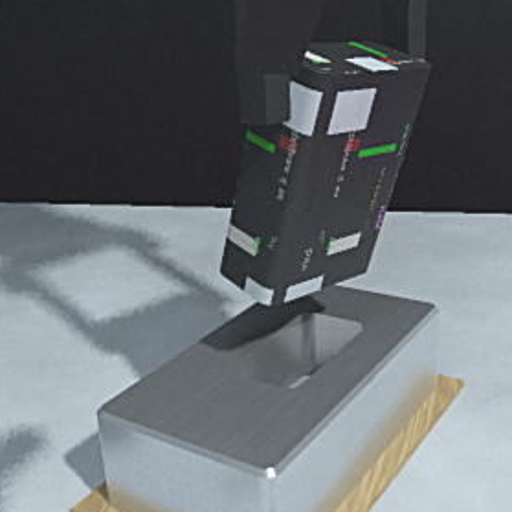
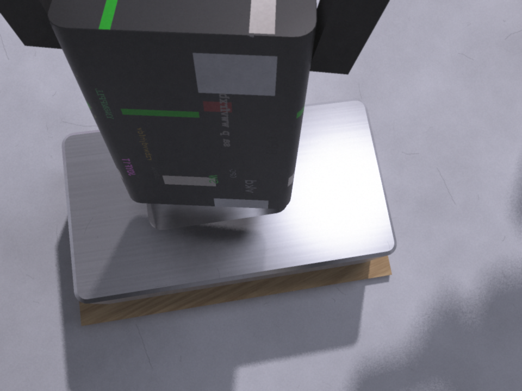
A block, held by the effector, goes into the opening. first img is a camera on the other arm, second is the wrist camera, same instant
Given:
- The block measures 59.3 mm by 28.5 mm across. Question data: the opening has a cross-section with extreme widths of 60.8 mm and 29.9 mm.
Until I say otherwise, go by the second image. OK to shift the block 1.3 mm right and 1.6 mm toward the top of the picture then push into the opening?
No. Swing the block's top 4° right and 16° toward the bottom of the picture, pivoting on its bottom. Roll it 12° counterclockwise, as seen from its top. Then make that move, and push it straight in.

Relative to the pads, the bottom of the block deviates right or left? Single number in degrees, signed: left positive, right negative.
-5
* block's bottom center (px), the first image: (296,270)
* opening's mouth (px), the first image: (299,346)
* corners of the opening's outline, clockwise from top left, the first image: (223,371), (304,310), (368,324), (293,391)
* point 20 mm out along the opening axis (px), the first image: (298,299)
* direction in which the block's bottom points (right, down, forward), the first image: [-0.17, 0.85, 0.49]
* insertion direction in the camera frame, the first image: [0.07, 0.93, 0.36]
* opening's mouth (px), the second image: (216,188)
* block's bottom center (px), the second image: (212,172)
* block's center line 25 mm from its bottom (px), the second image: (206,133)
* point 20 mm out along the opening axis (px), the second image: (215,176)
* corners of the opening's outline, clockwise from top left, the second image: (141,164), (278,146), (290,211), (149,231)
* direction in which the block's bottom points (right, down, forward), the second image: [-0.02, 0.47, 0.88]
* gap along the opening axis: 31.3 mm
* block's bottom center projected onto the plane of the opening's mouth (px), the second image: (213,191)
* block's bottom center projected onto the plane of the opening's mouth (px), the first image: (298,344)
